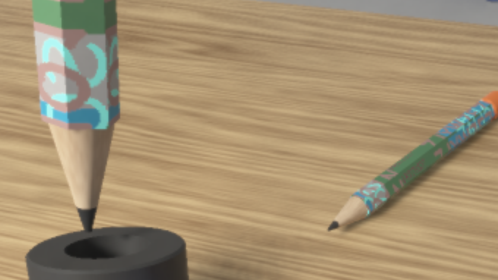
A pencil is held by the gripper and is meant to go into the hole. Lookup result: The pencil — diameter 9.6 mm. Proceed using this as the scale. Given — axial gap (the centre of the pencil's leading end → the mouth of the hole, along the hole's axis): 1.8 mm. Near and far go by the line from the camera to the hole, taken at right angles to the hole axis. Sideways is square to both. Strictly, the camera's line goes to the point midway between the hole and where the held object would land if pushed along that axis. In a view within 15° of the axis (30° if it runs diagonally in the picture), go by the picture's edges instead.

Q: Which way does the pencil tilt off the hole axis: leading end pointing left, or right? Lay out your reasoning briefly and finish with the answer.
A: Leading end at (88, 231)
20 mm back along its center line: (80, 86)
If it were straight, that would be at (68, 82)
The difference has a component of 10.9 px right
At about 8.35 px/mm, that's 10.9 / 8.35 = 1.3 mm
Its back end leans asin(1.3 / 20) = 4° that way, so its leading end points left
Answer: Left
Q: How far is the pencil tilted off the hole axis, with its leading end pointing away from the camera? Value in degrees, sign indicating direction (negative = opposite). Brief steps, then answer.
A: If it were straight, the pencil would be seen about 75° from end-on
It's seen about 66° from end-on
Its back end leans 75 - 66 = 9° toward the camera, so its leading end points away from the camera
Answer: 9
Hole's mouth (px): (107, 246)
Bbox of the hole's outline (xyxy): [63, 234, 149, 259]
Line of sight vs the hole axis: 74 deg
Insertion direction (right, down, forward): [0.00, 0.94, 0.35]
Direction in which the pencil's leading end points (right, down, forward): [-0.12, 0.88, 0.46]
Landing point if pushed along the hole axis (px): (89, 243)
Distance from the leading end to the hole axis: 3.1 mm
